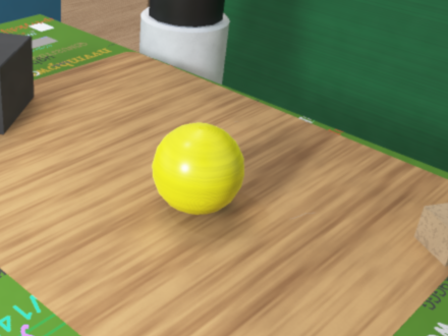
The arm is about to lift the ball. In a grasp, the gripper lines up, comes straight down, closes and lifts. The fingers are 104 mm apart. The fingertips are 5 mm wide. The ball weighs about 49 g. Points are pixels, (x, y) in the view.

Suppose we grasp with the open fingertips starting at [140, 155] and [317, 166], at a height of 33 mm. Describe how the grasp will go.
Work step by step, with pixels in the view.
Way in: clear.
The fingers overlap it by 21 mm from their tips.
Width at the pads: 51 mm
Once gripped, the pads press on it about 10° from head-on.
Weight: about 49 g
Center of mass: [198, 168], 1 mm horizontally from the middle of where it's gripped
The pads can hold that.
Answer: It's held firmly, and lifts cleanly.
